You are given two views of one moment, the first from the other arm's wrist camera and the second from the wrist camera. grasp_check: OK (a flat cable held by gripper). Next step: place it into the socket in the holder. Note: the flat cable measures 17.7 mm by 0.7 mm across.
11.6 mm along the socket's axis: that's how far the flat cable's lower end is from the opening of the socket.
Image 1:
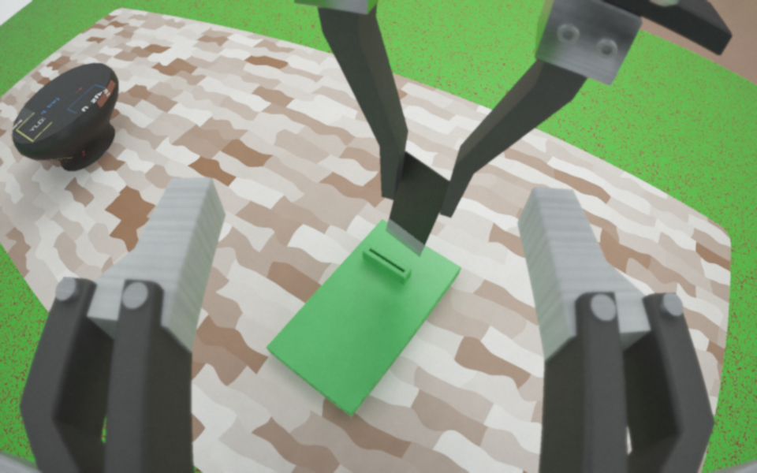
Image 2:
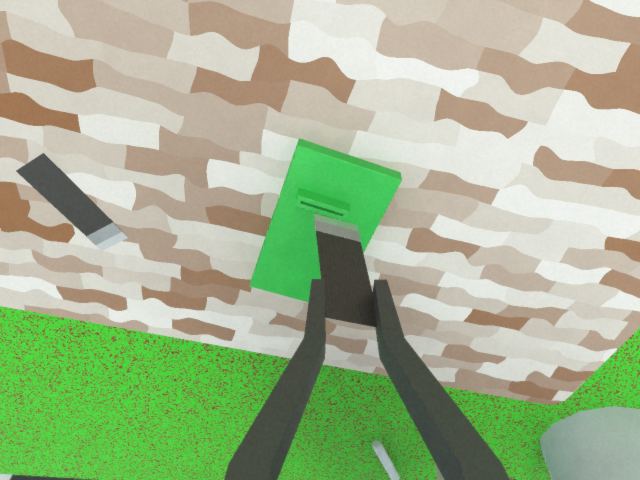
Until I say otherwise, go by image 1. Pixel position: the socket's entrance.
[386, 259]
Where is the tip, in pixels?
[402, 243]
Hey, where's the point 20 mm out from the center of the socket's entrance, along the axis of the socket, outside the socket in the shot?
[387, 233]
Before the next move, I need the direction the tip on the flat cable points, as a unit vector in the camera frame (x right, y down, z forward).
[-0.12, 0.47, 0.87]
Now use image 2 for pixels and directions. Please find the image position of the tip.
[335, 220]
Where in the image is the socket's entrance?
[321, 209]
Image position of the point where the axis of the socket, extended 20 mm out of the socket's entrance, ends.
[319, 239]
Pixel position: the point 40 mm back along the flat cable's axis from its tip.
[349, 298]
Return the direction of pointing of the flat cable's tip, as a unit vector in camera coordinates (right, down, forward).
[-0.08, -0.64, 0.76]
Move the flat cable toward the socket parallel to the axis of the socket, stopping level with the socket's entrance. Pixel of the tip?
[336, 203]
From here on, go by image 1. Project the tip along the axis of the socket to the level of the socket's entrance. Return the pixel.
[401, 257]
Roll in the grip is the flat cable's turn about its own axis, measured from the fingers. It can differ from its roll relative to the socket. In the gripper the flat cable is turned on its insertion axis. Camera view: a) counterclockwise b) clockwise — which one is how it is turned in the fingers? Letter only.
b
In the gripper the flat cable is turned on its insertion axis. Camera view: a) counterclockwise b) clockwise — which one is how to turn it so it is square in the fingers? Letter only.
a
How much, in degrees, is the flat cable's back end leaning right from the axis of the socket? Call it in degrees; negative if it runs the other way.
6
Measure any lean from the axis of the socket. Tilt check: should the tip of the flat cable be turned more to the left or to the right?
right
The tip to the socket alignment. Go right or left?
left
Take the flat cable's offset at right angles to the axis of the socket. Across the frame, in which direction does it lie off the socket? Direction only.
right
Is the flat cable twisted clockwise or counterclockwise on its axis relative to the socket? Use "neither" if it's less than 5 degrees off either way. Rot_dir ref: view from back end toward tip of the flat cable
neither
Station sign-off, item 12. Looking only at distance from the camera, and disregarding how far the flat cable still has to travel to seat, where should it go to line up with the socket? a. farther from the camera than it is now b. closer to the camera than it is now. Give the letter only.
b
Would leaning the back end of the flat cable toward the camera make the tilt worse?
Yes
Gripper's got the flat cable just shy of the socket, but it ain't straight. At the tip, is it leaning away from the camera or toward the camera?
Away
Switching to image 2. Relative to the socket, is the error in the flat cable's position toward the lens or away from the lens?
Toward the lens
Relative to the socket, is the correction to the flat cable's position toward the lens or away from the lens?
Away from the lens
